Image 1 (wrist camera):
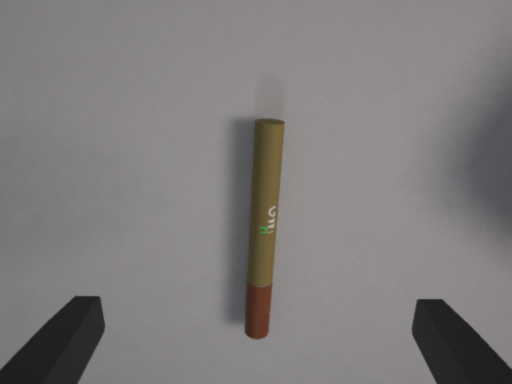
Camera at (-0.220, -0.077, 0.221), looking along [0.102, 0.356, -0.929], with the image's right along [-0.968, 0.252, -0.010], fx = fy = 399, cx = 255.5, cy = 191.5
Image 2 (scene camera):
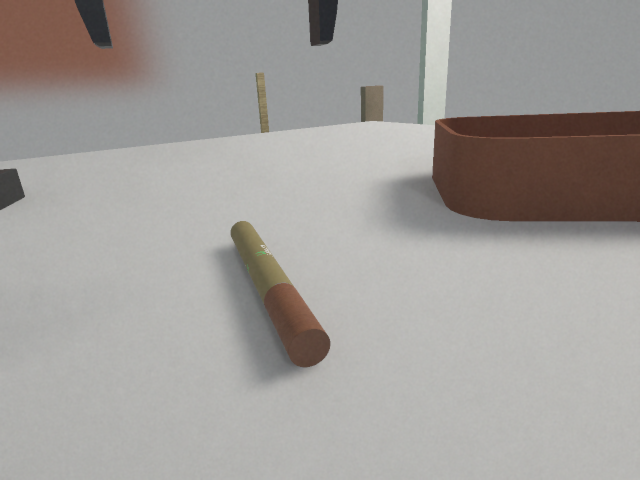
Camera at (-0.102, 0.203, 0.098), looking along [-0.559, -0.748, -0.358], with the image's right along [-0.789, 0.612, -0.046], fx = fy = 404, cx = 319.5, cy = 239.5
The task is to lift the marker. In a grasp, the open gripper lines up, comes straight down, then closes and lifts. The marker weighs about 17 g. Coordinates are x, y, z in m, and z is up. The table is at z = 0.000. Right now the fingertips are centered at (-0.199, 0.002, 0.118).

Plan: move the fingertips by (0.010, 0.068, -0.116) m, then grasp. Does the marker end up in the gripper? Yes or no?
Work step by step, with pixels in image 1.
Open fingertips: (194, 282) and (346, 283)
Their height above the table: 0.002 m
Way in: clear.
The fingers overlap it by 0.014 m from their tips.
Width at the pads: 0.016 m
Once gripped, the pads press on it head-on.
Weight: about 17 g
Center of mass: (262, 237), 0.033 m horizontally from the middle of where it's gripped
The pads can hold that.
Answer: Yes

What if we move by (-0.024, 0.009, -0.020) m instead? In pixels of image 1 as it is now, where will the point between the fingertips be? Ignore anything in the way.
(327, 283)

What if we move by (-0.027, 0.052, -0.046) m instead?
(343, 326)

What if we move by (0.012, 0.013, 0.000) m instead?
(233, 352)

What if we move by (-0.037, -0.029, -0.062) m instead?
(325, 146)
